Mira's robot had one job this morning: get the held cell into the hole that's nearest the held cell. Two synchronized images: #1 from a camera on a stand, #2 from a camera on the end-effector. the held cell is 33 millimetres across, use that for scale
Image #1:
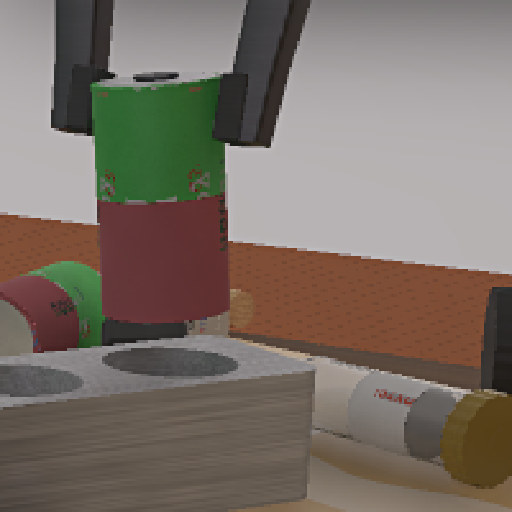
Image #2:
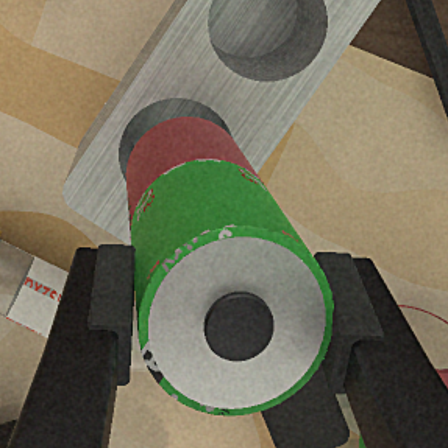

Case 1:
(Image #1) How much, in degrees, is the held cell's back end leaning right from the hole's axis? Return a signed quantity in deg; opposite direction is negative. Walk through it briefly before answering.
Tip at (166,311)
50 mm back along its center line: (158,121)
If it were straight, that would be at (176,121)
The difference has a component of 18.1 px left
At about 3.97 px/mm, that's 18.1 / 3.97 = 4.6 mm
Its back end leans asin(4.6 / 50) = 5° that way, so its tip points right
=> -5

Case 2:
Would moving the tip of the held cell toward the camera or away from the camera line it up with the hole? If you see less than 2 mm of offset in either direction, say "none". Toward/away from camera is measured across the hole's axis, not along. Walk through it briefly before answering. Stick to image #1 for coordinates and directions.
Image #1: tip at (166,311), hole at (170,362)
Image #2: tip at (185,174), hole at (176,154)
Let g be the gap along the axis, d the offset away from image #1's camera, and s the offset to the right in image #1
s ≈ -1.7 mm
In image #1 it looks 13.3 mm out along the axis: 0.98 g + 0.22 d = 13.3
In image #2 it looks 5.4 mm out along the axis: 0.38 g + 0.9 d + 0.23 s = 5.4
Solving: g = 13.4 mm, d = 0.8 mm
=> none

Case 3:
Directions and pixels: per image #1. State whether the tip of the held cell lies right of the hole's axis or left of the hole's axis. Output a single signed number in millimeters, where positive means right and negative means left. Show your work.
Tip at (166,311), hole at (170,362)
Gap along the axis ≈ 13.5 mm
Pushed straight in, it lands at (163,361)
Its miss has a component of 6.6 px left
Scale that way ≈ 3.88 px/mm
Offset = 6.6 / 3.88 = 1.7 mm
=> -1.7
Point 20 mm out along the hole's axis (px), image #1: (174,287)
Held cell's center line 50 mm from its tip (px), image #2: (223,283)
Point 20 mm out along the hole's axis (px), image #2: (179,184)
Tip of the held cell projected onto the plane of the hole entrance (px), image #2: (182,155)
